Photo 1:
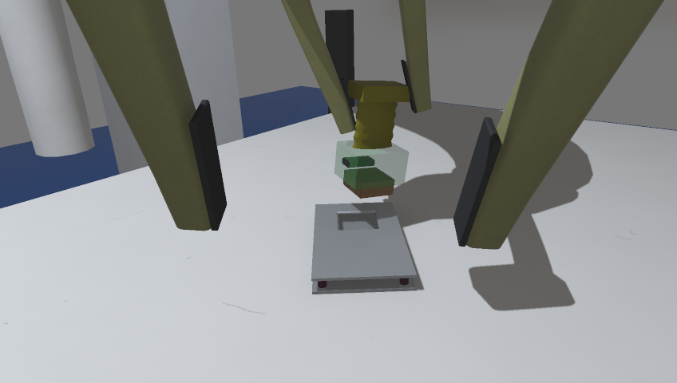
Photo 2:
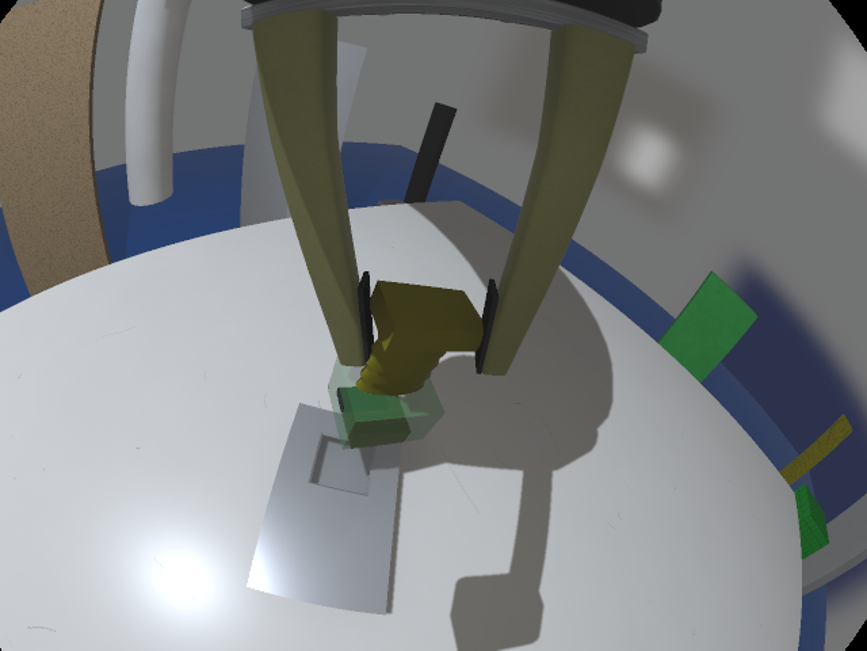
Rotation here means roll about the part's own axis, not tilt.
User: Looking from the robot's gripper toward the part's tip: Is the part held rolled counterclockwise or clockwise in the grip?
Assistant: counterclockwise
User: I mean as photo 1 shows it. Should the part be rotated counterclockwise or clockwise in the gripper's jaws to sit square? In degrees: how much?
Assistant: clockwise, 24 degrees
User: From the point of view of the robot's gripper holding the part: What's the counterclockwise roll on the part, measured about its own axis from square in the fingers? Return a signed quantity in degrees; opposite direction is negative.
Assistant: 24
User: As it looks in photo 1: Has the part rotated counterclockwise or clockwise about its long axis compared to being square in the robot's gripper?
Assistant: counterclockwise
